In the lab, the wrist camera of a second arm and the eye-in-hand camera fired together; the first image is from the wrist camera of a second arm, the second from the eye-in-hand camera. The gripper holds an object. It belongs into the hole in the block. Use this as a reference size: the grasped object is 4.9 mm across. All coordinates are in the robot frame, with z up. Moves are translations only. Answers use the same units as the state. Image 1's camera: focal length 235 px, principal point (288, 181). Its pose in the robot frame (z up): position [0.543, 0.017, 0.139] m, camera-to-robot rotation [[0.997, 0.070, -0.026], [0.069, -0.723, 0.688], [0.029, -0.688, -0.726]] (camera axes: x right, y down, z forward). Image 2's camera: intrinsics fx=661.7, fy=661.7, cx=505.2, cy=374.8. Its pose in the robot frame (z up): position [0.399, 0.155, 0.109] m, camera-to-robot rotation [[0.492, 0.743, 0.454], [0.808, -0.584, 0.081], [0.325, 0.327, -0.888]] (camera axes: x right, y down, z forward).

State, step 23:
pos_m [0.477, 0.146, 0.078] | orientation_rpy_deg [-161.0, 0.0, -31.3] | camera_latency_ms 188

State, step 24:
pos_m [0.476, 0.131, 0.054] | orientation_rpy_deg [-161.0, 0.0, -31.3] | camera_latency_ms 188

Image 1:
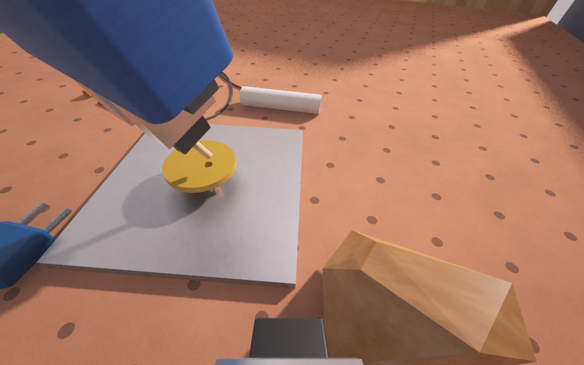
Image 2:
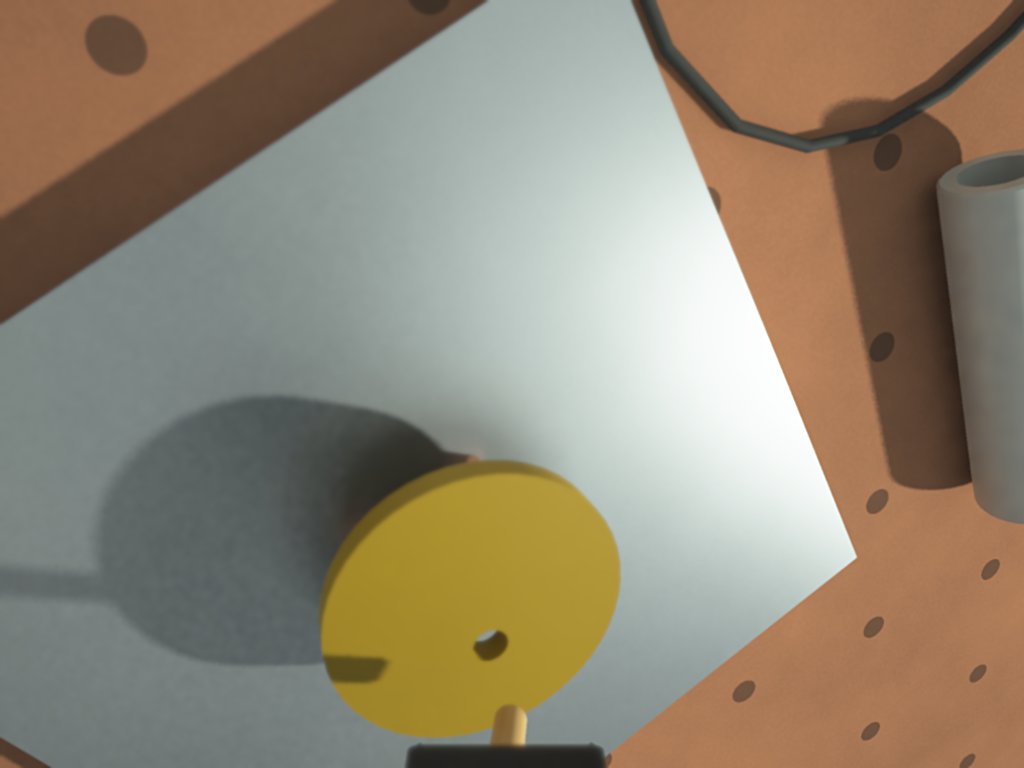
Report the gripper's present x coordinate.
0.476 m
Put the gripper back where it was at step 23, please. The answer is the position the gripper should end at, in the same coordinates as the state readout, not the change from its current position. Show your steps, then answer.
Now at [0.476, 0.131, 0.054]
Move by [0.001, 0.015, 0.024]
x: 0.476 + 0.001 = 0.477
y: 0.131 + 0.015 = 0.146
z: 0.054 + 0.024 = 0.078
So: [0.477, 0.146, 0.078]
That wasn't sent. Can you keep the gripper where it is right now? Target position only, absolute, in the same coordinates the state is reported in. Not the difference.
[0.476, 0.131, 0.054]
